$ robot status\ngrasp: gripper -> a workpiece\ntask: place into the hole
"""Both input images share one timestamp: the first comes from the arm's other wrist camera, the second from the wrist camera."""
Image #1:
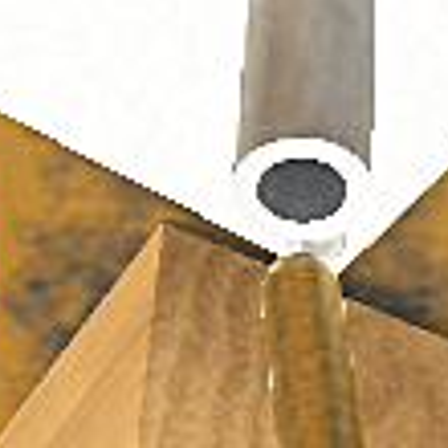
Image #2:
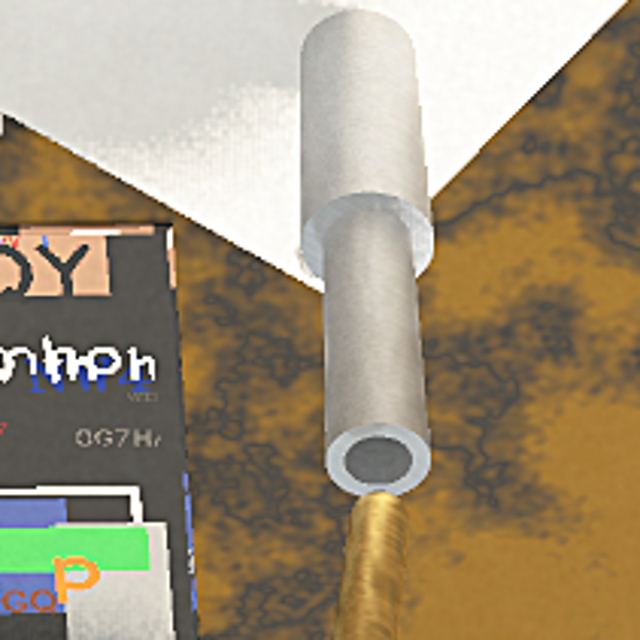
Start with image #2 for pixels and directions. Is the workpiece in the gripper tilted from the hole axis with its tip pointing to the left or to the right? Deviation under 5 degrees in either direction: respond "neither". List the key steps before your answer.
Tip at (383,498)
10 mm back along its center line: (367,614)
If it were straight, that would be at (389,615)
The difference has a component of 21.9 px to the left
At about 13.99 px/mm, that's 21.9 / 13.99 = 1.6 mm
Its tail end leans asin(1.6 / 10) = 9° that way, so its tip points to the right
=> Right
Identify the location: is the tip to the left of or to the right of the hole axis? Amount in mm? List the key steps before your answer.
Tip at (383,498), hole at (378,461)
Gap along the axis ≈ 4.4 mm
Pushed straight in, it lands at (380,452)
Its miss has a component of 2.9 px to the right
Scale that way ≈ 12.64 px/mm
Offset = 2.9 / 12.64 = 0.2 mm
=> Right, 0.2 mm
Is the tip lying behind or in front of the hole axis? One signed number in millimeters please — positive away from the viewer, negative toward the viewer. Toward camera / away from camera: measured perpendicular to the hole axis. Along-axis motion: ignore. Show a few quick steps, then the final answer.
Image #2: tip at (383,498), hole at (378,461)
Image #1: tip at (296,264), hole at (302,190)
Let g be the gap along the axis, d the offset away from image #2's camera, and s the offset to the right in image #2
s ≈ 0.2 mm
In image #2 it looks 2.7 mm out along the axis: 0.75 g + 0.66 d = 2.7
In image #1 it looks 3.9 mm out along the axis: 0.75 g - 0.66 d + 0.07 s = 3.9
Solving: g = 4.4 mm, d = -0.9 mm
=> -0.9
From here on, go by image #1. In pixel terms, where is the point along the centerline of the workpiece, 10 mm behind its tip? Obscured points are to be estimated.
(317,418)
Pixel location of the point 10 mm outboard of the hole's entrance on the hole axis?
(294,338)
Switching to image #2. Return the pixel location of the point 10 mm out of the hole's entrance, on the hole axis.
(383,570)
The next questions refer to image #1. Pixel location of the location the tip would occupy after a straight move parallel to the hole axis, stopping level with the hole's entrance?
(299,201)
